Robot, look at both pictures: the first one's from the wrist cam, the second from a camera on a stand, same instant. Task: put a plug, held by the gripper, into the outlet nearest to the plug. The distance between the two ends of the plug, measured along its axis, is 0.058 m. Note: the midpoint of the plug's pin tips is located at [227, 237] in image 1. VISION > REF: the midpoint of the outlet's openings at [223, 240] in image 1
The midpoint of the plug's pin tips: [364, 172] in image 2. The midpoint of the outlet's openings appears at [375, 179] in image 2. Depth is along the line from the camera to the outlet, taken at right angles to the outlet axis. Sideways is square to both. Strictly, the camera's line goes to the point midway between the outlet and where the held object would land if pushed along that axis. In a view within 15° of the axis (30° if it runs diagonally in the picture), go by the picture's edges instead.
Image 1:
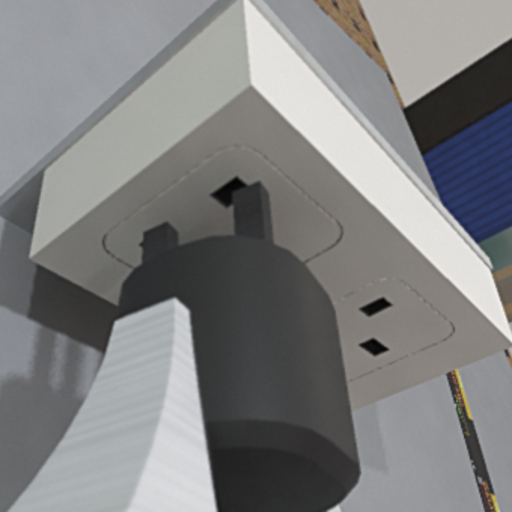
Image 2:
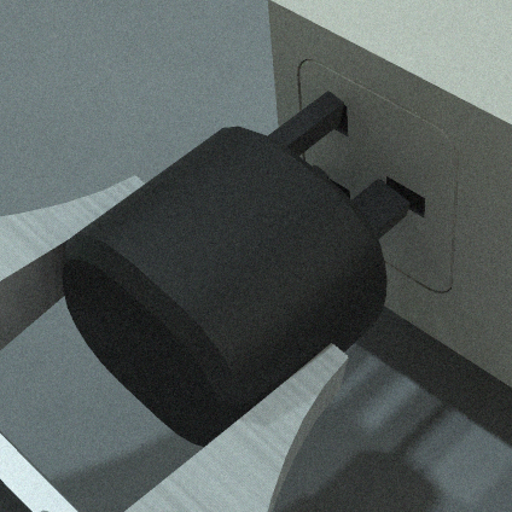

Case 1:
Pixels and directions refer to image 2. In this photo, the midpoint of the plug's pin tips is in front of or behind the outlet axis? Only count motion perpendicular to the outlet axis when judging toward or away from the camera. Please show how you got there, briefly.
Image 2: tip at [364, 172], outlet at [375, 179]
Image 1: tip at [227, 237], outlet at [223, 240]
Let g be the gap along the axis, d the offset away from image 2's camera, and s the offset downward in image 2
s ≈ -2.4 mm
In image 2 it looks 0.7 mm out along the axis: 0.84 g + 0.55 d = 0.7
In image 1 it looks 0.8 mm across the axis (right is positive): -0.99 d + 0.11 s = 0.8
Solving: g = 1.5 mm, d = -1.1 mm
Answer: in front
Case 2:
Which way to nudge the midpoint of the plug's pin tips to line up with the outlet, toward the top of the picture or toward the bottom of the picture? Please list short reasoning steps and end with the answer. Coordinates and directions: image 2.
Tip at [364, 172], outlet at [375, 179]
Gap along the axis ≈ 1.6 mm
Pushed straight in, it lands at [370, 168]
Its miss has a component of 12.5 px toward the top of the picture
Scale that way ≈ 5.19 px/mm
Offset = 12.5 / 5.19 = 2.4 mm
Answer: down
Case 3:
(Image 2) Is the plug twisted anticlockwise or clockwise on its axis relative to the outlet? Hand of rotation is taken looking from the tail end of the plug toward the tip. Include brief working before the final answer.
Across its tip, its midline runs from [320, 137] to [410, 207]
Matched to the outlet, that would run from [320, 146] to [411, 199]
So it's rolled about 12° clockwise
Answer: clockwise
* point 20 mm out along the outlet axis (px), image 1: [226, 312]
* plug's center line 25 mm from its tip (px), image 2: [275, 245]
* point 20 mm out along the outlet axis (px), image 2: [305, 237]
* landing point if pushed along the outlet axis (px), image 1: [227, 232]
